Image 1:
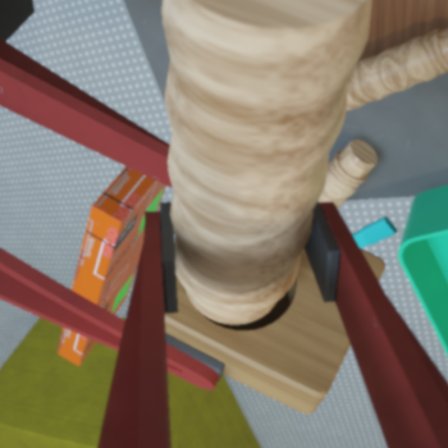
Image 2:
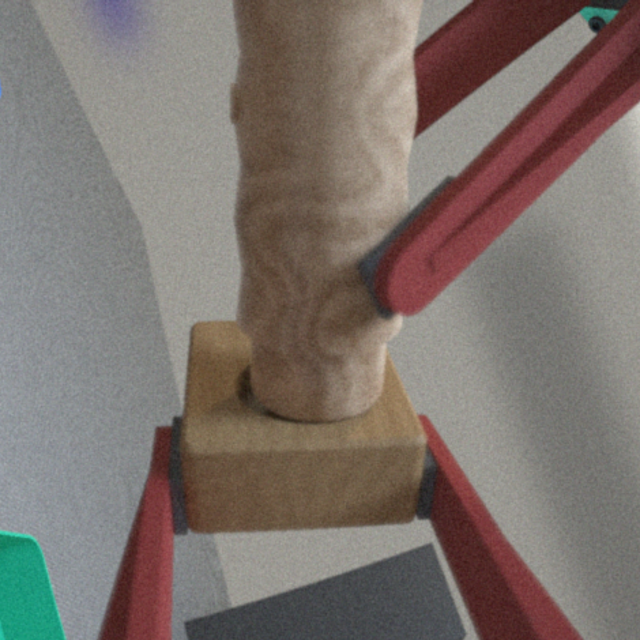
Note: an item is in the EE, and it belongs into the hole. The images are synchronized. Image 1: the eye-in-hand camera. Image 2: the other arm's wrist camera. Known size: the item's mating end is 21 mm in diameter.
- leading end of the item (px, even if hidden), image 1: (233, 280)
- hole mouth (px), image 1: (242, 279)
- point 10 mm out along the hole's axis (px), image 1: (245, 258)
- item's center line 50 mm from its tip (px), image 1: (251, 138)
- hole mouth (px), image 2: (307, 385)
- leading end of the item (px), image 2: (317, 387)
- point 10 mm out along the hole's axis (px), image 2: (309, 329)
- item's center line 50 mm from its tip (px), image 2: (325, 66)
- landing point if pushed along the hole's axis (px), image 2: (316, 389)
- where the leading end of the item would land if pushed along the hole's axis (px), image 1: (233, 281)

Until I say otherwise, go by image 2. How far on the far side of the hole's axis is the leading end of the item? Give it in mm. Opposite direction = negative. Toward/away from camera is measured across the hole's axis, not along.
-1.3

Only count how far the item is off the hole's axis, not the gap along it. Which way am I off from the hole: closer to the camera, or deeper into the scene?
Closer to the camera.

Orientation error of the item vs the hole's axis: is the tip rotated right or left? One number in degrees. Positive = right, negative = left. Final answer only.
1

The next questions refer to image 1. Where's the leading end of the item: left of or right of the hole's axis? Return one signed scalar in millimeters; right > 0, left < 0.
-1.8

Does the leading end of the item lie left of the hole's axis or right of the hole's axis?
left

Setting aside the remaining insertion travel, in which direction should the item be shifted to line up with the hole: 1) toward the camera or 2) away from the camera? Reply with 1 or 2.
2

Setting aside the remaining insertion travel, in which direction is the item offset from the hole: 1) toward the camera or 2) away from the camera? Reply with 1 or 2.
1
